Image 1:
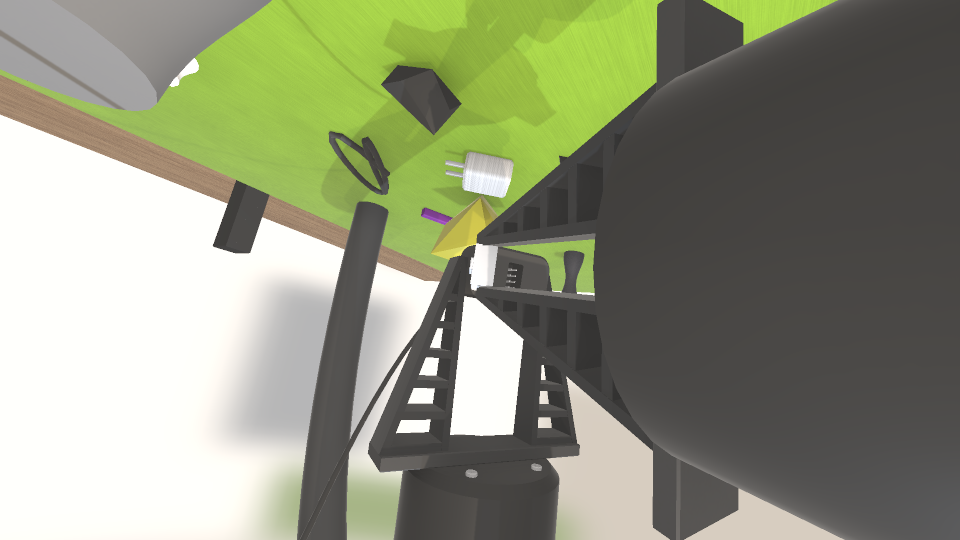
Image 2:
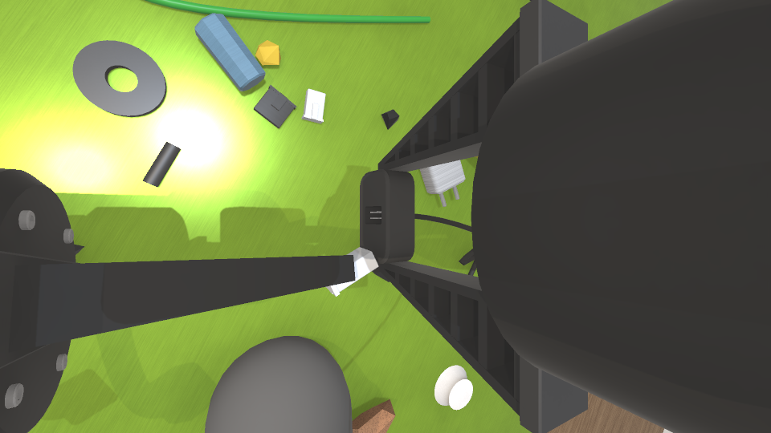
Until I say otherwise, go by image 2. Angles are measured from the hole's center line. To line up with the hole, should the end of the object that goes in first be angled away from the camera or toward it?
away
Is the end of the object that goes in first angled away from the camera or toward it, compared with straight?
toward
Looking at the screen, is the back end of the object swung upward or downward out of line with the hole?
downward
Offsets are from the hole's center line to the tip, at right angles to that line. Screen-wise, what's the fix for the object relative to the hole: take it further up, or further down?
Take it further up on the screen.
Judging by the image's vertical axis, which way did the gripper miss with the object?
Down
